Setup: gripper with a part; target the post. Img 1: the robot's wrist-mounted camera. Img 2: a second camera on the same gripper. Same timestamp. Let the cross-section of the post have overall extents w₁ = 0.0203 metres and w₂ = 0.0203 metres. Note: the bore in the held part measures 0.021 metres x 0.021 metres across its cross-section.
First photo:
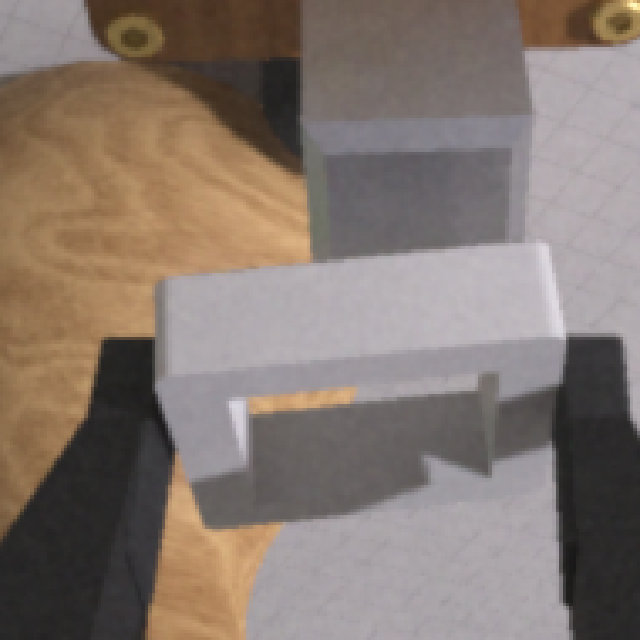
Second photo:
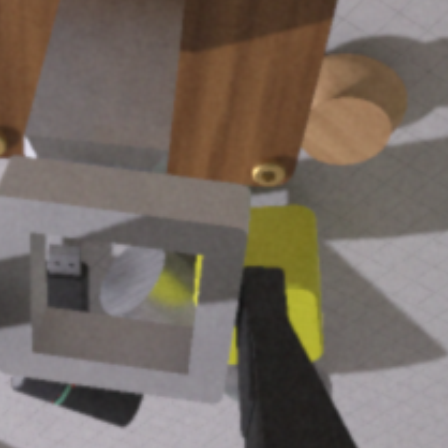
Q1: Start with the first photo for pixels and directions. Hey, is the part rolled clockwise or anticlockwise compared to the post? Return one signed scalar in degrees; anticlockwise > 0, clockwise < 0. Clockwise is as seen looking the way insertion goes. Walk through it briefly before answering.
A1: Across its leading end, its midline runs from (179, 367) to (538, 329)
Matched to the post, that would run from (178, 365) to (538, 331)
So it's rolled about 1° anticlockwise
So: 1

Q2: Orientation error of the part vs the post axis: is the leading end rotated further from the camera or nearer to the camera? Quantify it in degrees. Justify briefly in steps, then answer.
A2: If it were straight, the part would be seen about 53° from end-on
It's seen about 62° from end-on
Its tail end leans 62 - 53 = 9° further from the camera, so its leading end points nearer to the camera
So: nearer, 9 degrees

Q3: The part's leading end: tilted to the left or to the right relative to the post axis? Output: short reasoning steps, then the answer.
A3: Leading end at (360, 348)
10 mm back along its center line: (371, 456)
If it were straight, that would be at (363, 447)
The difference has a component of 7.1 px to the right
At about 12.25 px/mm, that's 7.1 / 12.25 = 0.6 mm
Its tail end leans asin(0.6 / 10) = 3° that way, so its leading end points to the left
So: left

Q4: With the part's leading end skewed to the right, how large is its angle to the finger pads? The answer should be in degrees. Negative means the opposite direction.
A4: -7

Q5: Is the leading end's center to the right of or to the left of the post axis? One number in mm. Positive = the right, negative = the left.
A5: -5.7

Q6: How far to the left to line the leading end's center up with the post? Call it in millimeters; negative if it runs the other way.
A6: -5.7

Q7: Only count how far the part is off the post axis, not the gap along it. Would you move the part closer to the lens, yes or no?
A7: Yes

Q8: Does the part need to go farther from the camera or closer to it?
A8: Closer to the camera, by 2.9 mm.

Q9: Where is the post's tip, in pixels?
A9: (418, 214)

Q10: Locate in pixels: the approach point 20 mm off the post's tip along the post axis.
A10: (431, 396)

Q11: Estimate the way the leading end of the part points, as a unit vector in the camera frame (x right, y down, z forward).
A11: [-0.12, -0.81, 0.57]

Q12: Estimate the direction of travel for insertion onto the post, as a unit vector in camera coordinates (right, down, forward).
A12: [-0.06, -0.71, 0.70]

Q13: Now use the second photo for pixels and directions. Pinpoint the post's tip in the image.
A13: (93, 201)

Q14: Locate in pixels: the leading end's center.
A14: (123, 261)

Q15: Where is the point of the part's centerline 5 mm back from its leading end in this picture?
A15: (117, 286)

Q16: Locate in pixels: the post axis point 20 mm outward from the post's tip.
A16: (73, 315)

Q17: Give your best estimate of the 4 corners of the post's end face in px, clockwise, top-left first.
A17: (36, 156), (152, 168), (145, 242), (38, 231)

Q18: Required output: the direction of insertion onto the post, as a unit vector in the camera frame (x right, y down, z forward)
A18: [0.08, -0.70, 0.71]

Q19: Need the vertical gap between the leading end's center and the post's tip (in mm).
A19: 12.6 mm

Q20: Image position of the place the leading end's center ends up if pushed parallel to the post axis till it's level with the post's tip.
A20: (132, 191)

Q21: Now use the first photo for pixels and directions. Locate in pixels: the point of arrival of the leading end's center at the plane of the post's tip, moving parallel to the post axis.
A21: (357, 238)

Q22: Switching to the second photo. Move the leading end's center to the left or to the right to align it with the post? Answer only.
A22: left

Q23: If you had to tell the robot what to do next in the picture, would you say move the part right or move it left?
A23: I'd say move it left.
